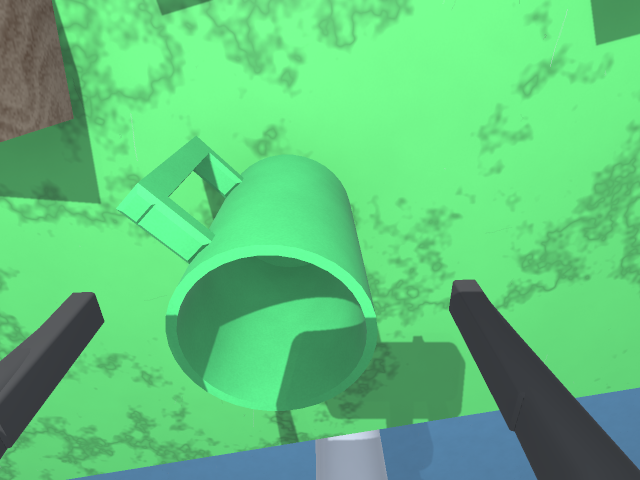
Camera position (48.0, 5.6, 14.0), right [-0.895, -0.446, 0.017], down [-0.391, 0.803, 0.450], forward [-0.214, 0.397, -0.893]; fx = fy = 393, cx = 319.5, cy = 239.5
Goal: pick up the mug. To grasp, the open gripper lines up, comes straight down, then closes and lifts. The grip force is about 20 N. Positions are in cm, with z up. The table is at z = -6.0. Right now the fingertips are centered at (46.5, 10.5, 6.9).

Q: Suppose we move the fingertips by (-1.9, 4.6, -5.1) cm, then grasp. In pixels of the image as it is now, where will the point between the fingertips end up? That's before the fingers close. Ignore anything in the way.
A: (283, 329)

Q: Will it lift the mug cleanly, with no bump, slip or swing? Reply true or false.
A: true

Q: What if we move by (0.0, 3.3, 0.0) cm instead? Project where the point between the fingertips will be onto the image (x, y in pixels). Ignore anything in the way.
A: (223, 396)

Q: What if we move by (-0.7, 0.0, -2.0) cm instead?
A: (304, 266)
